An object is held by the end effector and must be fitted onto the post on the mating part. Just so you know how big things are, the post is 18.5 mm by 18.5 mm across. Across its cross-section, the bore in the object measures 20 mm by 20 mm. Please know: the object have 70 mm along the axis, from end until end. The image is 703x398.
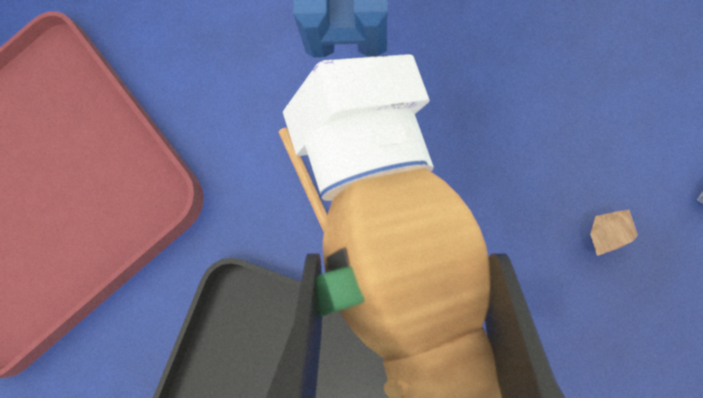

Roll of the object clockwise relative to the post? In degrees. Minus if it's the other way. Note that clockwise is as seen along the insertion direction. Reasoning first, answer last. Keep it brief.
Across its leading end, its midline runs from [298, 89] to [389, 80]
Matched to the post, that would run from [295, 100] to [396, 67]
So it's rolled about 30° clockwise
Answer: 30
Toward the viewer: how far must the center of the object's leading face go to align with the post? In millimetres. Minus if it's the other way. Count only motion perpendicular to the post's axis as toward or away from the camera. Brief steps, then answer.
Leading end at [345, 84], post at [343, 42]
Gap along the axis ≈ 7.3 mm
Pushed straight on, it lands at [345, 52]
Its miss has a component of 9.8 px away from the viewer
Scale that way ≈ 1.99 px/mm
Offset = 9.8 / 1.99 = 4.9 mm
Answer: 4.9
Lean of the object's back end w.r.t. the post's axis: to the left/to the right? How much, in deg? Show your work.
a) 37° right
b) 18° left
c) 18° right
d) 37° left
Leading end at [345, 84]
50 mm back along its center line: [421, 307]
If it were straight, that would be at [344, 319]
The difference has a component of 75.9 px to the right
At about 4.95 px/mm, that's 75.9 / 4.95 = 15.3 mm
Its back end leans asin(15.3 / 50) = 18° that way, so its leading end points to the left
Answer: c
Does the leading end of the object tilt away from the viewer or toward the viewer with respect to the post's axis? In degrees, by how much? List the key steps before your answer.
If it were straight, the object would be seen about 69° from end-on
It's seen about 68° from end-on
Its back end leans 69 - 68 = 1° toward the viewer, so its leading end points away from the viewer
Answer: away, 1°
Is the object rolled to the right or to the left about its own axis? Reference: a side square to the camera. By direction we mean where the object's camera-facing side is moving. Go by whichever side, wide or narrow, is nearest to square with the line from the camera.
right
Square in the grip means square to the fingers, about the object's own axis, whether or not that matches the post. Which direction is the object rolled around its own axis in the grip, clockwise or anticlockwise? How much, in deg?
clockwise, 28°
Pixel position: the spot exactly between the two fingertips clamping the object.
[403, 273]
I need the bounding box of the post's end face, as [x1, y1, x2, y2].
[305, 25, 377, 57]
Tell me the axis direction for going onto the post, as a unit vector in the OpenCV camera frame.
[0.00, -0.99, 0.17]
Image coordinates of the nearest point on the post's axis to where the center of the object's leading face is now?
[343, 75]
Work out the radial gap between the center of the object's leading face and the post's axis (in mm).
5.0 mm
